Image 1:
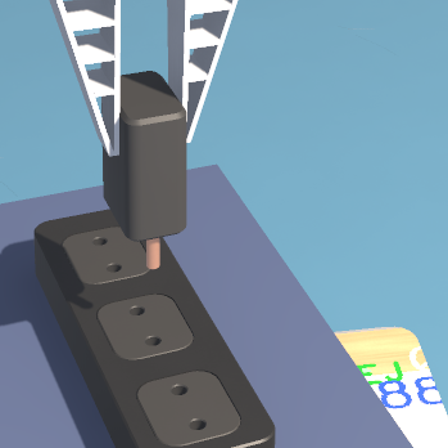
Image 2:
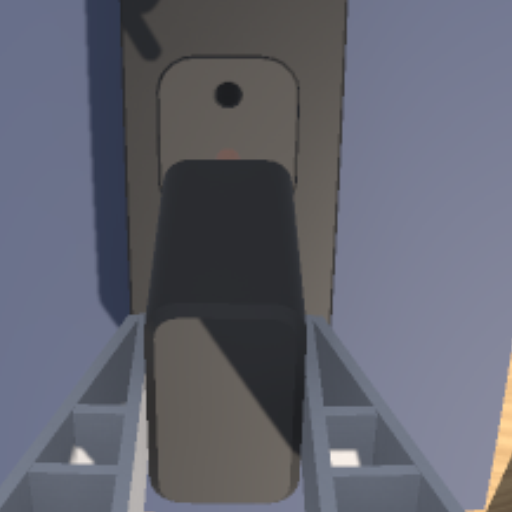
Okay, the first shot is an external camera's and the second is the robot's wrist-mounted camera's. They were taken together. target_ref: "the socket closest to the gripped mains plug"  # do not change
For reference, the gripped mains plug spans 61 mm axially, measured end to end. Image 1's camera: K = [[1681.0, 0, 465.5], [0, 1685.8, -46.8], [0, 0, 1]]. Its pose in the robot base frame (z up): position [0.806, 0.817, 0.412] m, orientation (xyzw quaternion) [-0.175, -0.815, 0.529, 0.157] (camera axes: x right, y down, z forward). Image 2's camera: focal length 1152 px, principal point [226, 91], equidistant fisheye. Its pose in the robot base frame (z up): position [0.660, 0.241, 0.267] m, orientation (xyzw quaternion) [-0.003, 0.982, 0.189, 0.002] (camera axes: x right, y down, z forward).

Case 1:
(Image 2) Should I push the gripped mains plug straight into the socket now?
Yes. It's lined up and straight, so slide it straight in.
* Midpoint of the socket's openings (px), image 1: [144, 325]
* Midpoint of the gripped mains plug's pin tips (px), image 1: [144, 252]
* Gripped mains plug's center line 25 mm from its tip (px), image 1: [144, 189]
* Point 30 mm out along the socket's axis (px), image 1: [144, 253]
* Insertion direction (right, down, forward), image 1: [-0.07, 0.92, 0.39]
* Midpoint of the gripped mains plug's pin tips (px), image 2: [227, 206]
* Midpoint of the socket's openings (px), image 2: [227, 137]
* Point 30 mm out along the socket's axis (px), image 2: [227, 205]
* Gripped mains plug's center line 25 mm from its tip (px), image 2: [226, 277]
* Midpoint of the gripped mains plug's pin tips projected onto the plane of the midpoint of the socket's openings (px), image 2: [228, 137]
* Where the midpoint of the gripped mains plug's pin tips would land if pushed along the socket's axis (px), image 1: [145, 325]
